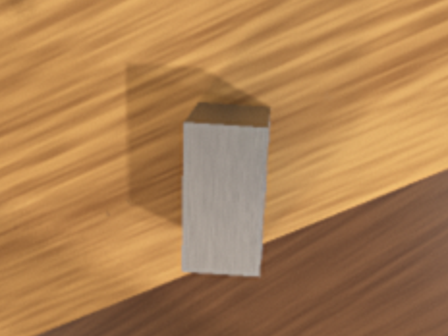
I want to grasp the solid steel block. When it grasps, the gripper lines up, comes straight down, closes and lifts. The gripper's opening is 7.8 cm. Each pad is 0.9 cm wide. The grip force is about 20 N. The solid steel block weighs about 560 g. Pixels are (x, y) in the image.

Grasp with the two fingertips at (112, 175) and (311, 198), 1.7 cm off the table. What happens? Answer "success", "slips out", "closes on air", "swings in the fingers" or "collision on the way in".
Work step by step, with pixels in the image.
Way in: clear.
The fingers overlap it by 2.9 cm from their tips.
Width at the pads: 2.8 cm
Once gripped, the pads press on it head-on.
Weight: about 560 g
Center of mass: (227, 186), 0.2 cm horizontally from the middle of where it's gripped
The pads can hold that.
Answer: success
